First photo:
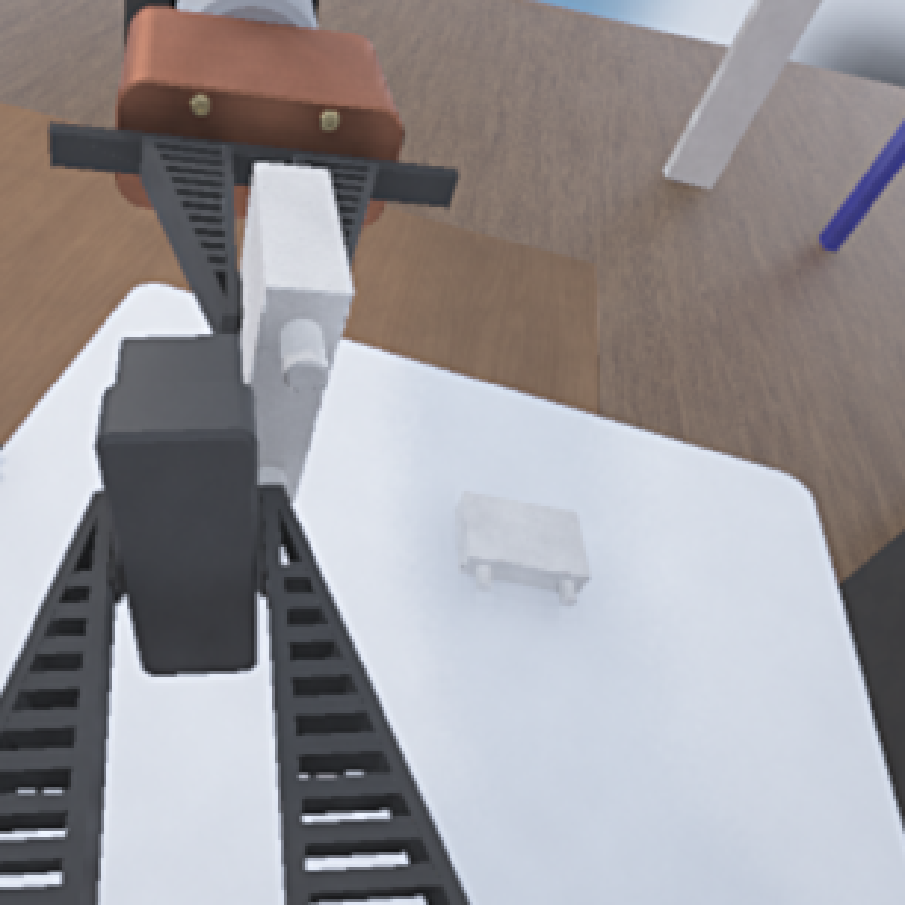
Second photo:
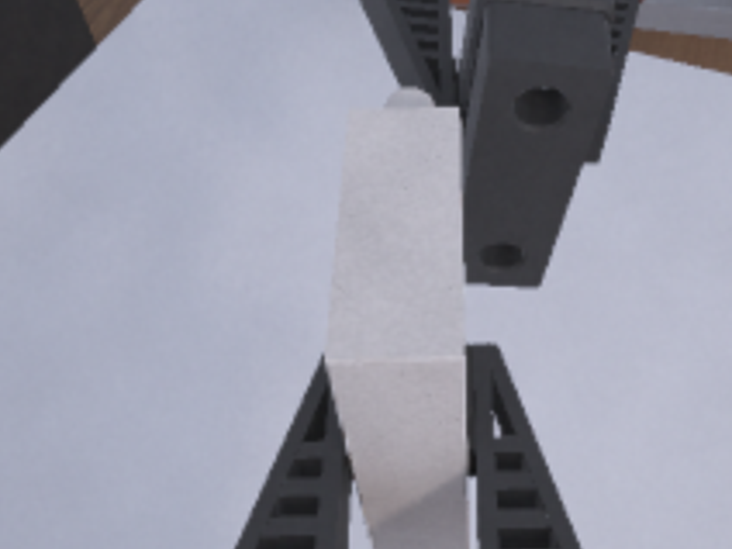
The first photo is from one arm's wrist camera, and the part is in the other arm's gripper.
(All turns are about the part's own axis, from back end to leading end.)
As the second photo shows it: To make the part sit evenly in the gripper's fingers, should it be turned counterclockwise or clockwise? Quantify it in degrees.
0.0 deg
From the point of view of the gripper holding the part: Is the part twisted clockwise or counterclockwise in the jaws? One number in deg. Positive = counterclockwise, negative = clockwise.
0.0
